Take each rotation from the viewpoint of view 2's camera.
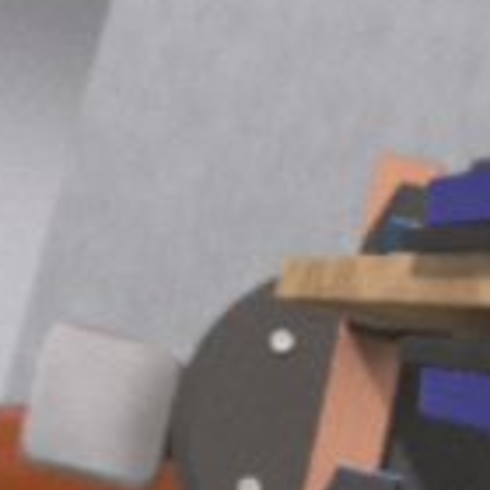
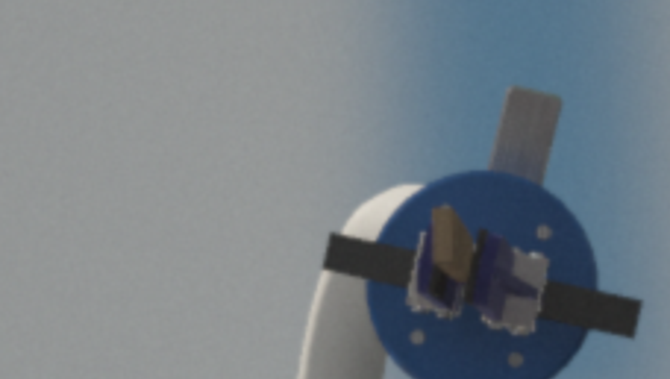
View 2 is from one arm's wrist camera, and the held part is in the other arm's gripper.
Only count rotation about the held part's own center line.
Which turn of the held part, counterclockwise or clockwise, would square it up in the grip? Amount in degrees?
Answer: 14° clockwise

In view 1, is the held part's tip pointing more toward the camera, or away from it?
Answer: away
